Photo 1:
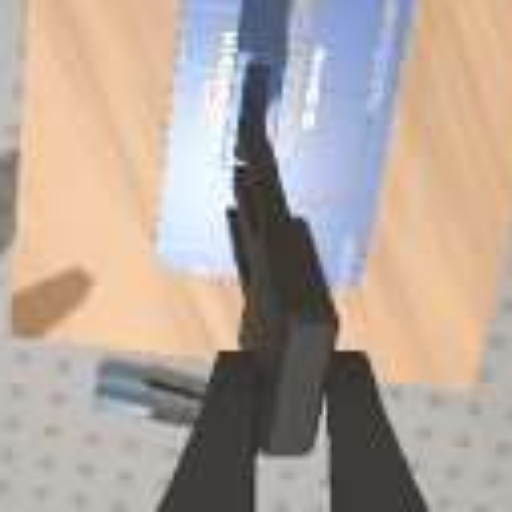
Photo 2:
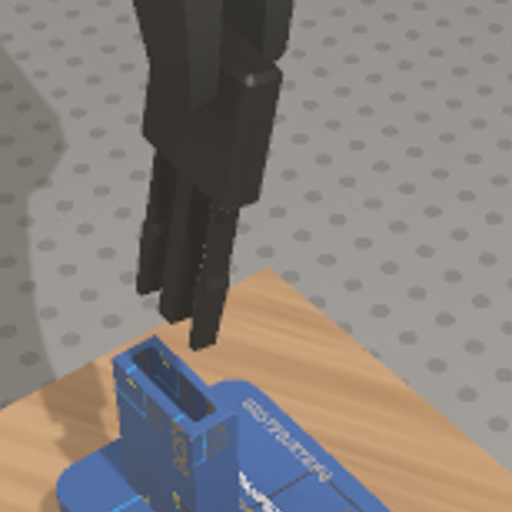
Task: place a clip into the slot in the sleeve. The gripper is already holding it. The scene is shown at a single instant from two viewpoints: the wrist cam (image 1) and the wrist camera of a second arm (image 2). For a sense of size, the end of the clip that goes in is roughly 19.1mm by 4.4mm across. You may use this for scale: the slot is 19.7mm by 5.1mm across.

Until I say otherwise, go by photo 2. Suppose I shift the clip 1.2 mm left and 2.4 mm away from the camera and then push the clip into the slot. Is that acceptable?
Not yet. Tilt the clip's rear end 10° left and 3° toward the camera, pivoting on its tip. Then make that move, and slide it straight in.
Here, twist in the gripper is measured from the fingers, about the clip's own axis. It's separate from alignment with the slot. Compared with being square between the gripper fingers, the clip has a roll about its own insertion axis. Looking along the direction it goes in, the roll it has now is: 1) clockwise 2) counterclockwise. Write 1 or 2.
1
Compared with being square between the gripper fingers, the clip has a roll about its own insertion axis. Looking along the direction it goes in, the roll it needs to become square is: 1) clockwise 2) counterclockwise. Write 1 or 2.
2
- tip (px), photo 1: (245, 173)
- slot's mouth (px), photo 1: (253, 113)
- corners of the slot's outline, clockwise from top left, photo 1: (245, 61), (274, 65), (260, 163), (232, 159)
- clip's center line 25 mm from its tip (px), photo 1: (267, 263)
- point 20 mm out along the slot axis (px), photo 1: (248, 164)
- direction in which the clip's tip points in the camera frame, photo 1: [-0.15, -0.40, 0.91]
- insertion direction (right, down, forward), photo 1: [0.02, -0.33, 0.94]
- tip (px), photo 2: (175, 316)
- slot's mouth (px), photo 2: (172, 383)
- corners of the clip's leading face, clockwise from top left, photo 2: (134, 290), (156, 282), (216, 343), (194, 352)
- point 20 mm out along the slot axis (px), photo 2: (166, 297)
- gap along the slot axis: 18.0 mm
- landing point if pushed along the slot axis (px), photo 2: (180, 392)
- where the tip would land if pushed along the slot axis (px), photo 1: (249, 126)
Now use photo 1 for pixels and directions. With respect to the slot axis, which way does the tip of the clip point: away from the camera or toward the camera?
toward
